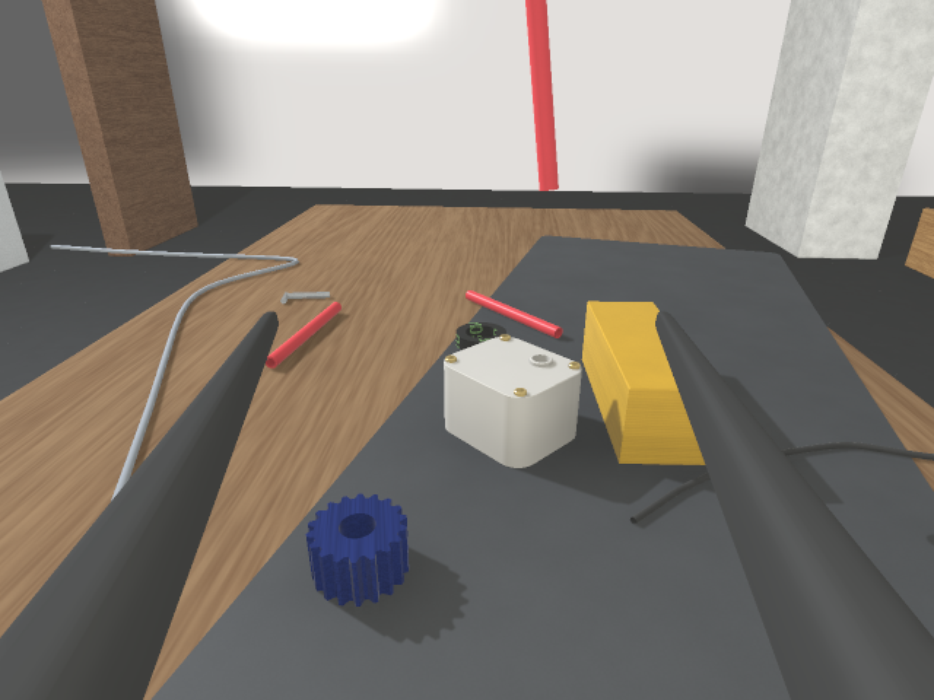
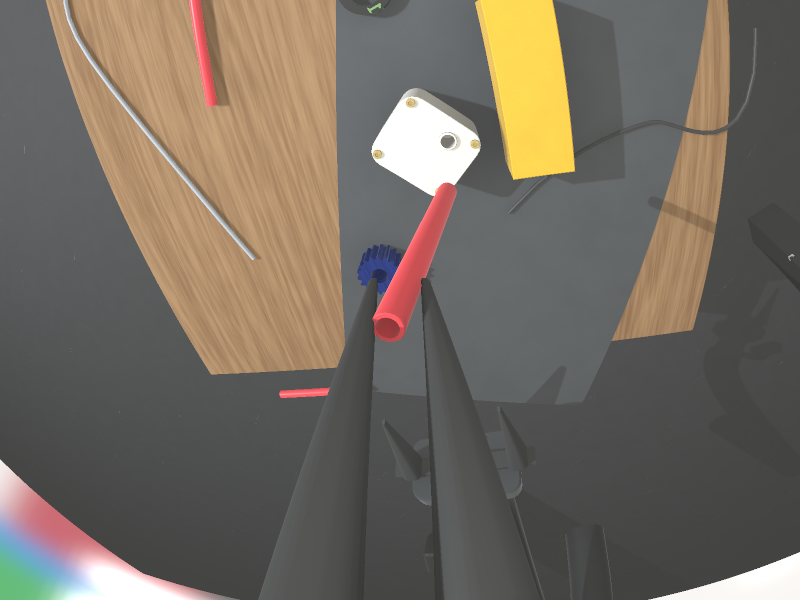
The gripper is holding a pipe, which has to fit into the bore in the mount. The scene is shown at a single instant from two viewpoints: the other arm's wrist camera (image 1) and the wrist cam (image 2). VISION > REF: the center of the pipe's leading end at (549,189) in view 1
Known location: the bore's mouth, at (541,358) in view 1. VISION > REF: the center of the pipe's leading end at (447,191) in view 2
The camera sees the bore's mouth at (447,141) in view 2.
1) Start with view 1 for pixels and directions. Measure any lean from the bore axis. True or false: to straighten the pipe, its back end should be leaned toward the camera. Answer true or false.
true
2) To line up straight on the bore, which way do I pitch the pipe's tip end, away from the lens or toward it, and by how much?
Away from the lens, 4°
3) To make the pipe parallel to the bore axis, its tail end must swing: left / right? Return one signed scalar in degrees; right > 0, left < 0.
8
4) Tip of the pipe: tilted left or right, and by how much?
Right by 8°
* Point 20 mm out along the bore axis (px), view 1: (543,319)
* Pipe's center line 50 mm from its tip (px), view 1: (540,59)
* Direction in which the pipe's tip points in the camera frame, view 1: [0.12, 0.94, 0.33]
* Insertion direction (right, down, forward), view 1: [0.00, 0.91, 0.42]
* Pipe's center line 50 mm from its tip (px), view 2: (426,239)
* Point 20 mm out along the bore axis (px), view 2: (448,151)
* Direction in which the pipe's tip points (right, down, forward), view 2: [0.23, -0.54, 0.81]
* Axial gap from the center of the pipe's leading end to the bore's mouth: 0.0792 m
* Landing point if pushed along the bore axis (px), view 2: (446,142)
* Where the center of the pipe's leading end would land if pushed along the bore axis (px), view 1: (538,358)
